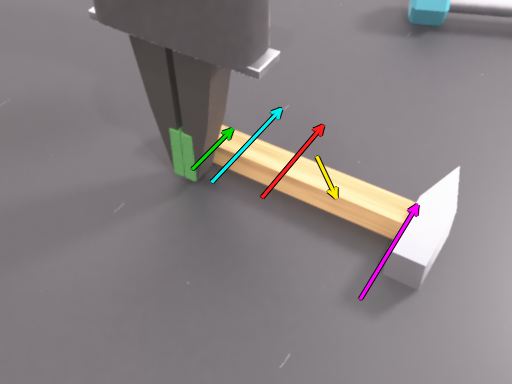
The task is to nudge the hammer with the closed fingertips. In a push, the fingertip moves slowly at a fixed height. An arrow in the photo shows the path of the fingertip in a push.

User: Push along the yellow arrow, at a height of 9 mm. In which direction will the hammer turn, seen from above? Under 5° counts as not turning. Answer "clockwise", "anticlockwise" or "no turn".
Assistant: anticlockwise
